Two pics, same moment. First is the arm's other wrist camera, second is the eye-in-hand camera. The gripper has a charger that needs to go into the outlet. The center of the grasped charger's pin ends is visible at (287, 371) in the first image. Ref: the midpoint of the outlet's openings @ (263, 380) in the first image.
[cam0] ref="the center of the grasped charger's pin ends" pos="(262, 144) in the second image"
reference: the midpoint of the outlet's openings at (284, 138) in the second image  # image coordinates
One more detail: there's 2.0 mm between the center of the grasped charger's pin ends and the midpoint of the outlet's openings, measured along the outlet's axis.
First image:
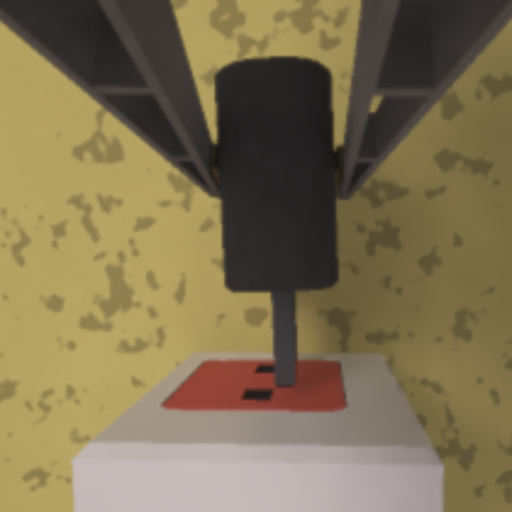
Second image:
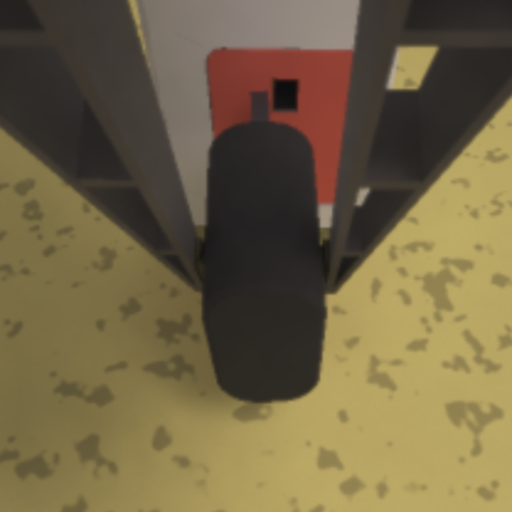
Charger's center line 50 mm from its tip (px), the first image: (278, 137)
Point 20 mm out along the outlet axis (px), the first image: (262, 289)
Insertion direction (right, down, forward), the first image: [0.01, 1.00, 0.09]
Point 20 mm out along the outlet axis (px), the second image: (283, 198)
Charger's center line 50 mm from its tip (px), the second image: (265, 316)
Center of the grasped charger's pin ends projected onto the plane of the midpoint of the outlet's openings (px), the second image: (262, 138)
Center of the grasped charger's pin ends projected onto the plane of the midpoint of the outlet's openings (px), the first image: (288, 380)
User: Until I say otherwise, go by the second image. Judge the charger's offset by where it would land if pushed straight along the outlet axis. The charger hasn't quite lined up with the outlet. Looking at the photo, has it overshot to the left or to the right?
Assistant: It has overshot to the left.
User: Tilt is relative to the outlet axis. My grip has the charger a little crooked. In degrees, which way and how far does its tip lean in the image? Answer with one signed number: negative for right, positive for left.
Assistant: 2°
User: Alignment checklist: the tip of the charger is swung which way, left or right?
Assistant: left
